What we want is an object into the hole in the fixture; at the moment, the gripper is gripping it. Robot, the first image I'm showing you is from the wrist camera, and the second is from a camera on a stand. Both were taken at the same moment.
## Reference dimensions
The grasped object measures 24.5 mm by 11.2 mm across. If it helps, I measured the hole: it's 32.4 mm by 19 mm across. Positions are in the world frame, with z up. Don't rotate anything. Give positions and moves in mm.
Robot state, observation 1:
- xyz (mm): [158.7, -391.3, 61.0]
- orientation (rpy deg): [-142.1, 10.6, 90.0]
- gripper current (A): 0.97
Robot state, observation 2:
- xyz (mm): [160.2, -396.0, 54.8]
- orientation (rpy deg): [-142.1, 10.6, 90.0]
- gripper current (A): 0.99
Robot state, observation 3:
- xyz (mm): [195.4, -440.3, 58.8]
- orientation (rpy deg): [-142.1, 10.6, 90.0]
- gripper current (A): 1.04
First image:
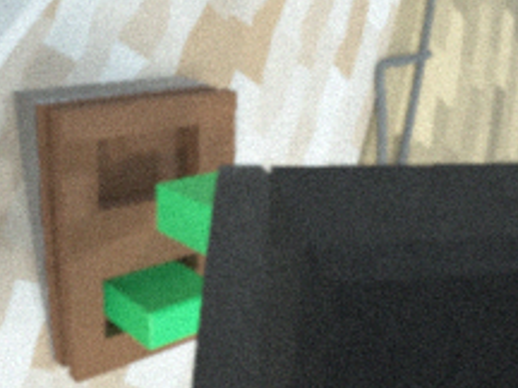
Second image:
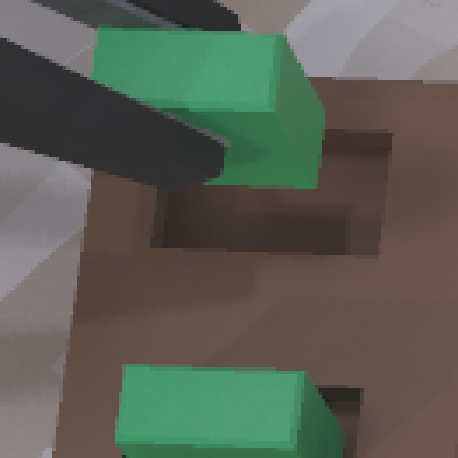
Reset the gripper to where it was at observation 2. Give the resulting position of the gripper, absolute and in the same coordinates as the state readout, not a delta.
[160.2, -396.0, 54.8]
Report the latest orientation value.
[-142.1, 10.6, 90.0]
